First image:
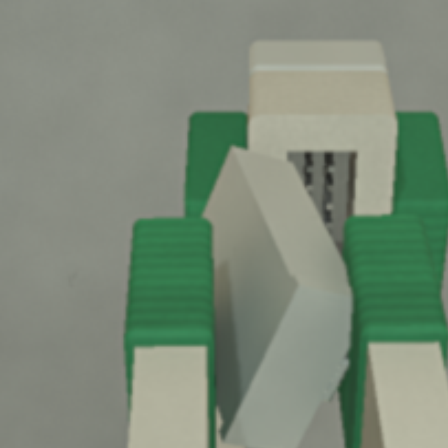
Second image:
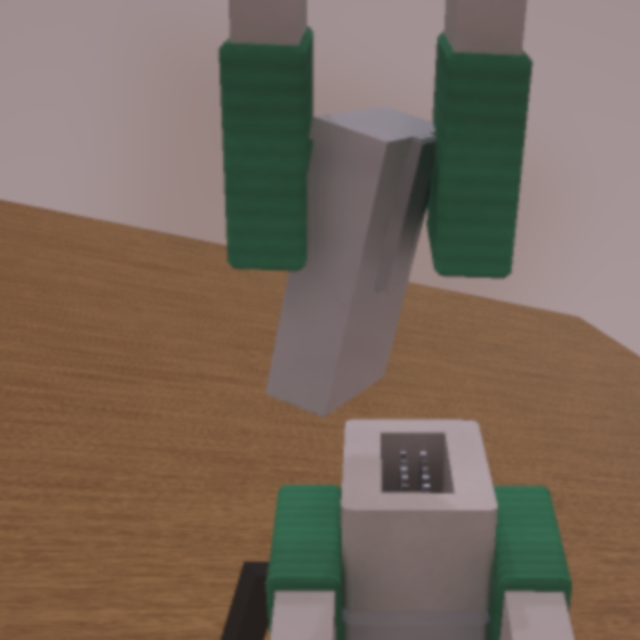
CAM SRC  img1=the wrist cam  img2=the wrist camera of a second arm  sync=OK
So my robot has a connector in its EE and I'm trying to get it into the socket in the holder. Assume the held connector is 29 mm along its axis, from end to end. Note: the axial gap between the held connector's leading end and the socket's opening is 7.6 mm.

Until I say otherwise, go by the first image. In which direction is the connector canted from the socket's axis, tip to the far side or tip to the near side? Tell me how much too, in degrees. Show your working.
If it were straight, the connector would be seen about 29° from end-on
It's seen about 33° from end-on
Its back end leans 33 - 29 = 4° to the far side, so its tip points to the near side
Answer: Near side, 4°
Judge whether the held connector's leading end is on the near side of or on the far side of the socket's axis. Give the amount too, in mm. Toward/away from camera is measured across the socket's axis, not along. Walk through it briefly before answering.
The first image: tip at (231, 221), socket at (319, 222)
The second image: tip at (327, 386), socket at (415, 460)
Let g be the gap along the axis, d the offset away from the first image's camera, and s the offset to the right in the first image
s ≈ -10.3 mm
In the first image it looks -0.9 mm out along the axis: 0.48 g + 0.87 d + 0.06 s = -0.9
In the second image it looks 8.5 mm out along the axis: 0.93 g - 0.38 d + 0.03 s = 8.5
Solving: g = 7.6 mm, d = -4.5 mm
Answer: Near side, 4.5 mm
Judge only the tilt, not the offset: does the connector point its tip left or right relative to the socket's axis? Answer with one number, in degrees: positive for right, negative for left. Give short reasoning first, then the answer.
Tip at (231, 221)
20 mm back along its center line: (273, 320)
If it were straight, that would be at (229, 316)
The difference has a component of 43.8 px right
At about 9.69 px/mm, that's 43.8 / 9.69 = 4.5 mm
Its back end leans asin(4.5 / 20) = 13° that way, so its tip points left
Answer: -13
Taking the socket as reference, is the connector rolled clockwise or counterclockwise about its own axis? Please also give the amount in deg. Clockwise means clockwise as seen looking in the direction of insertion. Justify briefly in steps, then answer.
Across its tip, its midline runs from (201, 214) to (261, 228)
Matched to the socket, that would run from (199, 225) to (263, 217)
So it's rolled about 22° clockwise
Answer: Clockwise, 22°
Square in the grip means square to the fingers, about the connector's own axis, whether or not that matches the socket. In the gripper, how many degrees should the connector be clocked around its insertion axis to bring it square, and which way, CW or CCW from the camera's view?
23° CCW
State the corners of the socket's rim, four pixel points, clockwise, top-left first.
(286, 151), (357, 150), (350, 288), (284, 288)
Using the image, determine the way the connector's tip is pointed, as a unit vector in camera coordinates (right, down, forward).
[-0.22, -0.64, 0.74]
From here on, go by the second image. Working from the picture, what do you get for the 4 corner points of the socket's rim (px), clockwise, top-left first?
(380, 432), (445, 432), (454, 493), (381, 493)
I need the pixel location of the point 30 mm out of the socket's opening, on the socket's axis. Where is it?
(422, 191)
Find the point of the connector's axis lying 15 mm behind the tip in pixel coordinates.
(355, 260)
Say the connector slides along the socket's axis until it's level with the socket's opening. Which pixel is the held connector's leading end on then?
(328, 447)
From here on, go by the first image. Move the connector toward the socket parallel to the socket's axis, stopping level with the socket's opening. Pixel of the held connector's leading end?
(232, 190)
